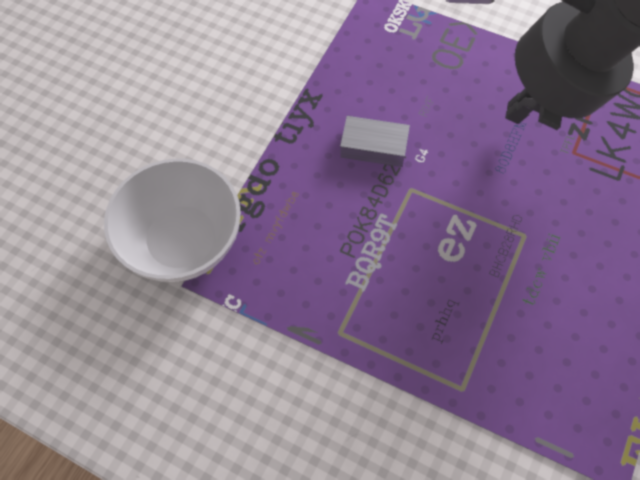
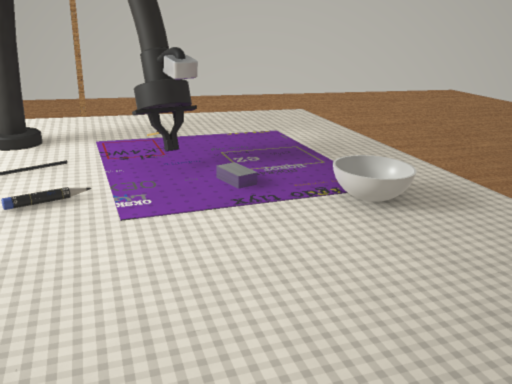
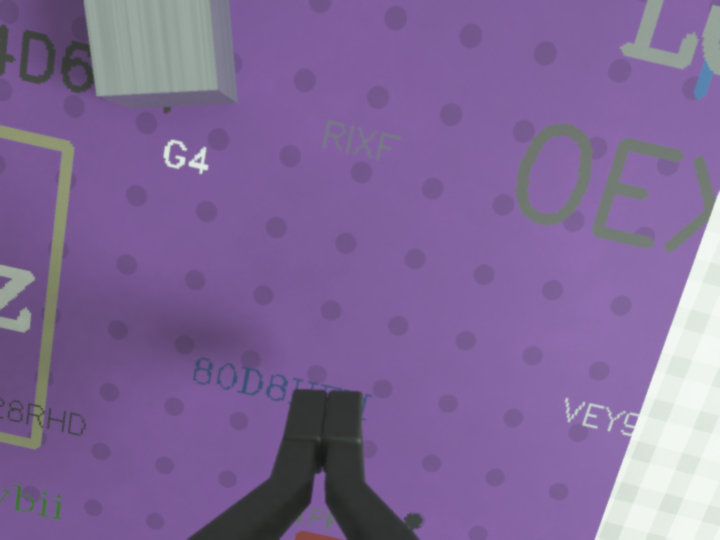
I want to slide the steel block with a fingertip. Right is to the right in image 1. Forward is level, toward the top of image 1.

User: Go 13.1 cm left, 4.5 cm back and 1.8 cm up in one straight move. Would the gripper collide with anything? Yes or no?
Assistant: No
